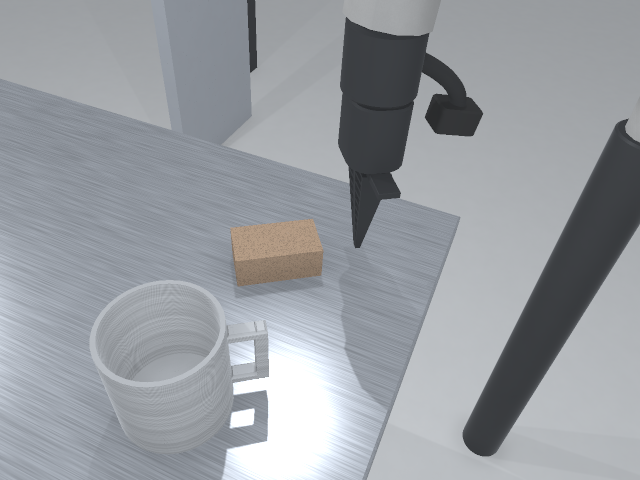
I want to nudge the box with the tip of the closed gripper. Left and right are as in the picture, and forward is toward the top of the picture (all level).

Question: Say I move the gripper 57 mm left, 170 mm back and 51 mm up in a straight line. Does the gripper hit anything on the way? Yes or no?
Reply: No
